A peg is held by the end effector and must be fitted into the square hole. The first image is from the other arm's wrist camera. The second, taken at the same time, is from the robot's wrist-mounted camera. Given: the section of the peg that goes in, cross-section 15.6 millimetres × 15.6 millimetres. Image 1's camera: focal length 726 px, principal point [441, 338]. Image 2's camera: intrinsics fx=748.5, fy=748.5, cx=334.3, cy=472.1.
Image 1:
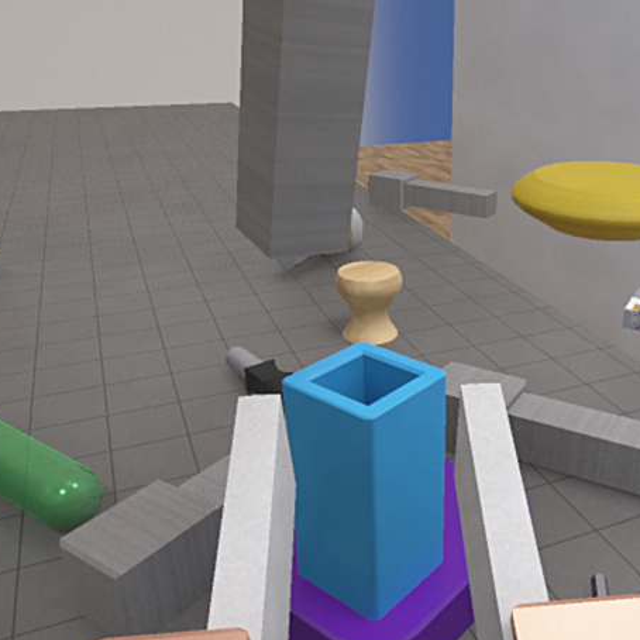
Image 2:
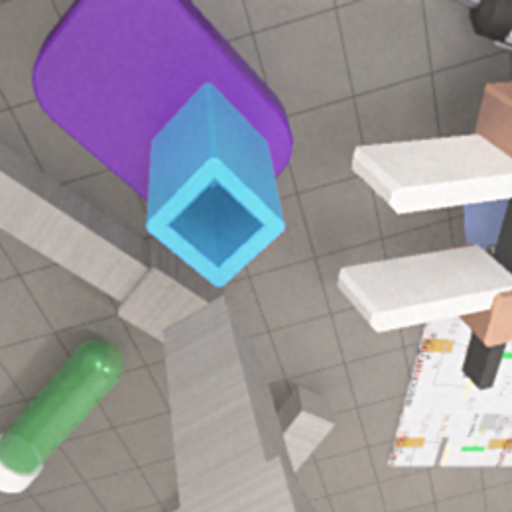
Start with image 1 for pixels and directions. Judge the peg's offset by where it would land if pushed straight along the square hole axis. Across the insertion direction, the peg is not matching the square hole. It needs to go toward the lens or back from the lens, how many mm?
Toward the lens, 3.0 mm.

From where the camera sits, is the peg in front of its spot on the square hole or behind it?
behind

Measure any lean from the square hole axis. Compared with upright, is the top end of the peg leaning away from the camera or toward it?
toward

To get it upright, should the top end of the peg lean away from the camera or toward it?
away

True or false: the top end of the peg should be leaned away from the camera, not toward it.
True

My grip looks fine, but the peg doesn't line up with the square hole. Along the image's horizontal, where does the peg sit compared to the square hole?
To the left of it.

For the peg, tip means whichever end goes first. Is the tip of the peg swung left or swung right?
It's swung left.

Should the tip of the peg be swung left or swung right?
It should be swung right.

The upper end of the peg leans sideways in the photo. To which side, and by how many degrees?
Right, 8°

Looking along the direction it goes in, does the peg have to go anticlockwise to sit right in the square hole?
Yes

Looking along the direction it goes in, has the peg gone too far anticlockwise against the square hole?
No
